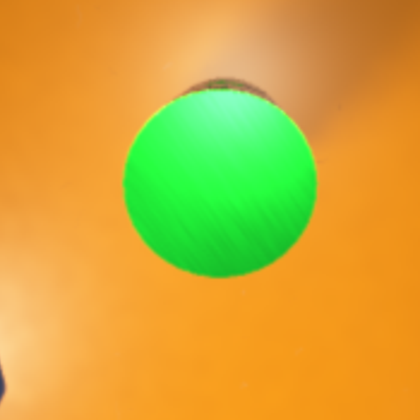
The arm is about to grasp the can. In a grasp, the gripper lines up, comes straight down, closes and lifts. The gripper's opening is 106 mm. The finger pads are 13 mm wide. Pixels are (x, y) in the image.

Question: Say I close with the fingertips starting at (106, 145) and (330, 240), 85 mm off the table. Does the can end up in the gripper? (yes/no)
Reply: yes
